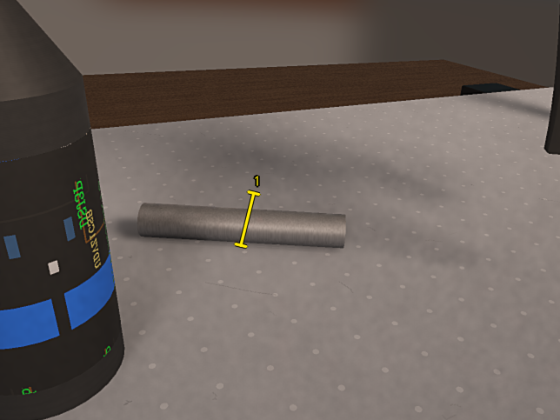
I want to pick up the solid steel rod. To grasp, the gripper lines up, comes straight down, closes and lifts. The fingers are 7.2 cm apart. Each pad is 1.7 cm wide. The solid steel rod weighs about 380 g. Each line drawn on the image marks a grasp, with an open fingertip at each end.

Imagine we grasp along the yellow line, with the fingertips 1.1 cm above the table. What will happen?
It's held firmly, and lifts cleanly.
